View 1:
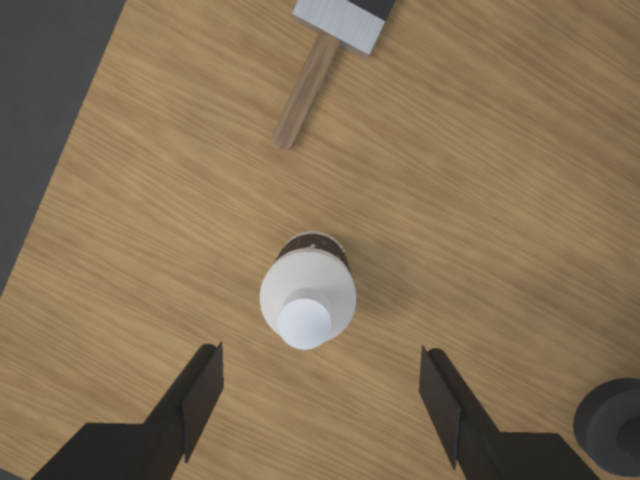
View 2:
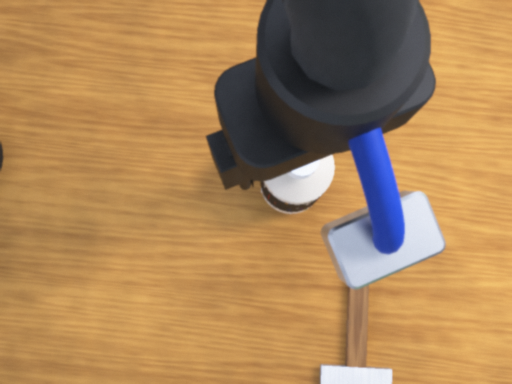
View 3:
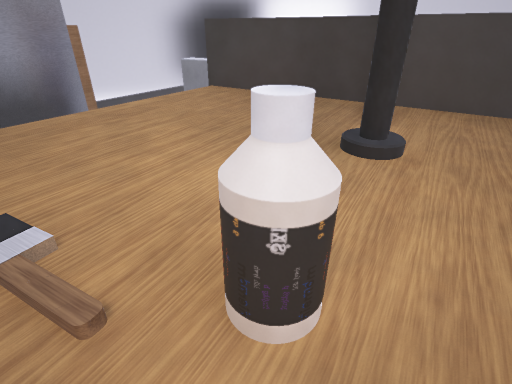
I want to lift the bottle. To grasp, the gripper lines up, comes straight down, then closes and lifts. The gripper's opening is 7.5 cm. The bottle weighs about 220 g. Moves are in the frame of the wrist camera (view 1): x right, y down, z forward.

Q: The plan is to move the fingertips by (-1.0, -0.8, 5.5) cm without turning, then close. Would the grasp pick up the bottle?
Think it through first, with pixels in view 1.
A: Open fingertips: (232, 313) and (371, 316)
Their height above the table: 12.4 cm
Way in: clear.
The fingers overlap it by 0.6 cm from their tips.
Width at the pads: 2.7 cm
Once gripped, the pads press on it head-on.
Weight: about 220 g
Center of mass: (310, 282), 0.2 cm horizontally from the middle of where it's gripped
The pads can hold that.
Answer: Yes
